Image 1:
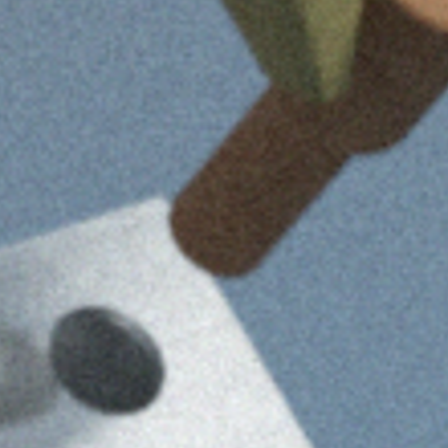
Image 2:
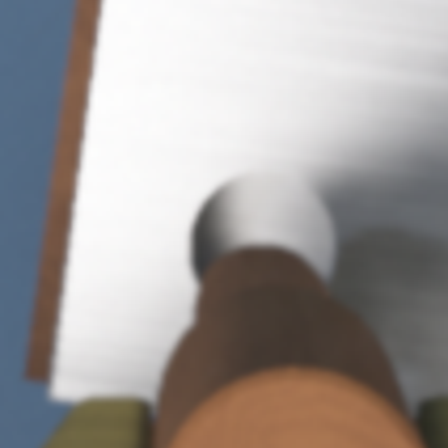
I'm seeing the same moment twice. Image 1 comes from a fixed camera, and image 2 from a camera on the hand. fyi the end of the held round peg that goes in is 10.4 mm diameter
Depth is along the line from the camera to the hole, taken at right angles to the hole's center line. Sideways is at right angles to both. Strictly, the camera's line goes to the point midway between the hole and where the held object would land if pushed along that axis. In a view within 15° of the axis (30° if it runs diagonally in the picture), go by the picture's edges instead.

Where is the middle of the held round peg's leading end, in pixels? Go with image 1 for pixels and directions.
(217, 231)

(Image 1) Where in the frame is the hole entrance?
(107, 360)

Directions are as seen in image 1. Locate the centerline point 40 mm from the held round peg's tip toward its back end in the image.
(398, 17)

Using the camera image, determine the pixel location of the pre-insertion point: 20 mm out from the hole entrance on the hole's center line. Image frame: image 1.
(191, 261)

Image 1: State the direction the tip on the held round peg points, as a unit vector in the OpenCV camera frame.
[-0.50, 0.51, 0.70]

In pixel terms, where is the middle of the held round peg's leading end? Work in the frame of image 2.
(262, 314)

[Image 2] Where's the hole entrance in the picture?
(261, 247)

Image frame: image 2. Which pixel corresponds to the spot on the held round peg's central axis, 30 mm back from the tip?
(280, 421)

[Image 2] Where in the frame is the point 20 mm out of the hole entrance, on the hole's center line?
(270, 298)

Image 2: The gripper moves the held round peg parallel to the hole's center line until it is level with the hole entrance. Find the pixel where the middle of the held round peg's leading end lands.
(252, 250)

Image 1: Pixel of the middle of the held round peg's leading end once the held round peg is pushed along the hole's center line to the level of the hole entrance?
(111, 356)

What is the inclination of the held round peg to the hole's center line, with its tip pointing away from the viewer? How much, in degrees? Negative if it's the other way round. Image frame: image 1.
0

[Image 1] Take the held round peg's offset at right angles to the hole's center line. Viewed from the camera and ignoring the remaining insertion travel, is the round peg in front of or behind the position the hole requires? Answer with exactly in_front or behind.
behind

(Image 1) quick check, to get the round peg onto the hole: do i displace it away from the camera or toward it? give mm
toward the camera, 0.8 mm

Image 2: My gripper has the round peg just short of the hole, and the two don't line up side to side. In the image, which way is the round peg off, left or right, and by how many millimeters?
Left, 0.7 mm

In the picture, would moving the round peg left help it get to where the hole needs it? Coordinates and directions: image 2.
No
